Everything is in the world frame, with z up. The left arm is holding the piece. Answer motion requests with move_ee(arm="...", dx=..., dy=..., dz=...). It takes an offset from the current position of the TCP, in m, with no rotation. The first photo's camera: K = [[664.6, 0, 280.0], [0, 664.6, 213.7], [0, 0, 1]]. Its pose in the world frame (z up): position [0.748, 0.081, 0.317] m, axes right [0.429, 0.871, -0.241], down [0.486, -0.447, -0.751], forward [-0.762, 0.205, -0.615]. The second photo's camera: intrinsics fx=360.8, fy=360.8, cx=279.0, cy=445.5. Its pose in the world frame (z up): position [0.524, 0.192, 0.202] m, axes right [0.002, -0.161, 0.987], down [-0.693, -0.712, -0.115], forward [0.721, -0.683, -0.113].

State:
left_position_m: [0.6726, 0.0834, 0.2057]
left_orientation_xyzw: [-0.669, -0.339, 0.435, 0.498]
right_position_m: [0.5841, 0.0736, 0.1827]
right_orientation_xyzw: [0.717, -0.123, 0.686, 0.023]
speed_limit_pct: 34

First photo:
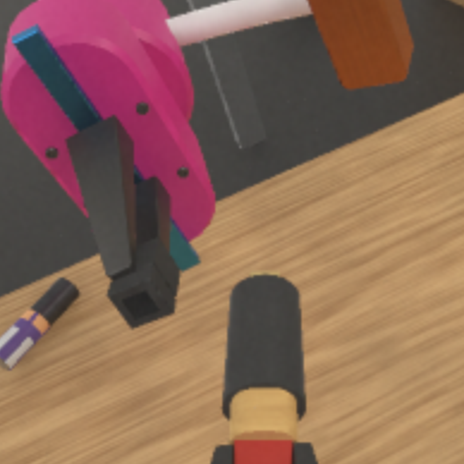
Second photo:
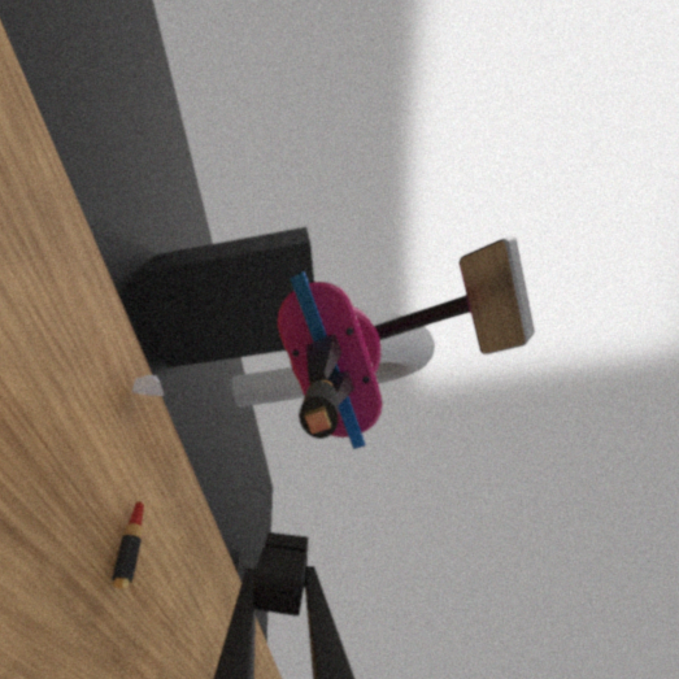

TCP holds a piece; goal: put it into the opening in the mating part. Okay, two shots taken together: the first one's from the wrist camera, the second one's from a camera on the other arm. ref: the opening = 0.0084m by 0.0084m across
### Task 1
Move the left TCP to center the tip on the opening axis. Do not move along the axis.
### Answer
move_ee(arm="left", dx=-0.0139, dy=-0.0390, dz=-0.0135)
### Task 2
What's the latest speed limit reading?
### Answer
34%
